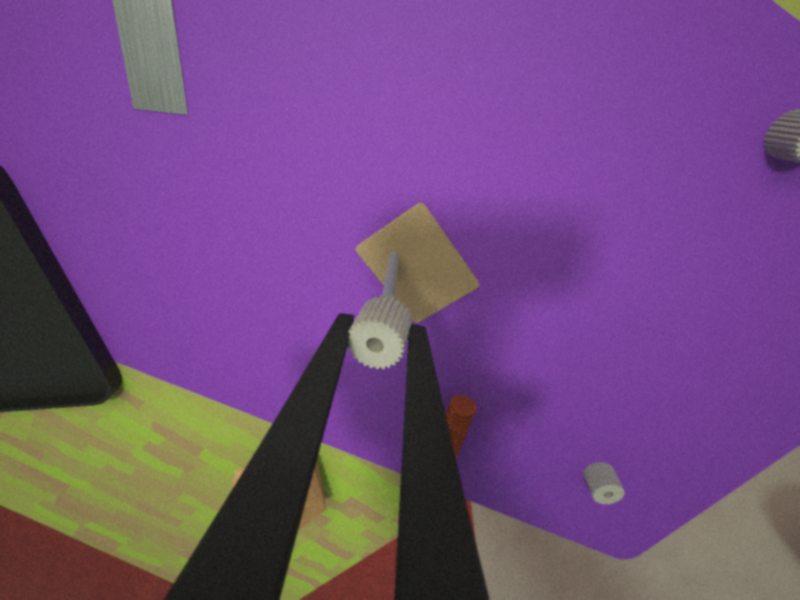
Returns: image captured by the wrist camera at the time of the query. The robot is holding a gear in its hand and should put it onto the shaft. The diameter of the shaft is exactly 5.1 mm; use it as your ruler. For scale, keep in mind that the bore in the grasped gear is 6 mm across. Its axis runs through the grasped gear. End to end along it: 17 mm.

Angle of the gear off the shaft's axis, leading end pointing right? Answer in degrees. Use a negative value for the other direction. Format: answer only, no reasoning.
8
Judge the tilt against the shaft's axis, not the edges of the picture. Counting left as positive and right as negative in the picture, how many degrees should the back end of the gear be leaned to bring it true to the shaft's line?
-8°
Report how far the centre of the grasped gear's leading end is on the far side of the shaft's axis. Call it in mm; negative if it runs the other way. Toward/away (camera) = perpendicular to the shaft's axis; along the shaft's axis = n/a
-1.0
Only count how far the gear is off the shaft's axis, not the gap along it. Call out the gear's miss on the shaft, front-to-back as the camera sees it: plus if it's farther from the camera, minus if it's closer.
-1.0 mm
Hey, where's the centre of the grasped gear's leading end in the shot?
[386, 318]
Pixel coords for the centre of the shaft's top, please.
[387, 298]
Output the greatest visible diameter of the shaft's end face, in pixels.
13
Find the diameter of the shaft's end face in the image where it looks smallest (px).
11
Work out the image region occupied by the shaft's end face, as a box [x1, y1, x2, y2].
[381, 293, 394, 304]
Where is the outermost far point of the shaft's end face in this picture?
[387, 304]
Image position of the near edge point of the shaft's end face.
[388, 293]
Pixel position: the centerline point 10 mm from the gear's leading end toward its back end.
[379, 333]
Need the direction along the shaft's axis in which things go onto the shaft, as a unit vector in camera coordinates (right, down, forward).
[0.05, -0.47, 0.88]
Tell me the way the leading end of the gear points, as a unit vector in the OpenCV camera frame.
[0.20, -0.45, 0.87]
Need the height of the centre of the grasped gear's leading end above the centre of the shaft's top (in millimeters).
17.3
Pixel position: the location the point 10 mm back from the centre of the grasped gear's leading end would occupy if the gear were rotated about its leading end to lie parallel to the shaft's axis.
[384, 334]
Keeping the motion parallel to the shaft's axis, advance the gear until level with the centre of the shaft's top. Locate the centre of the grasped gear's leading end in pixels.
[389, 296]
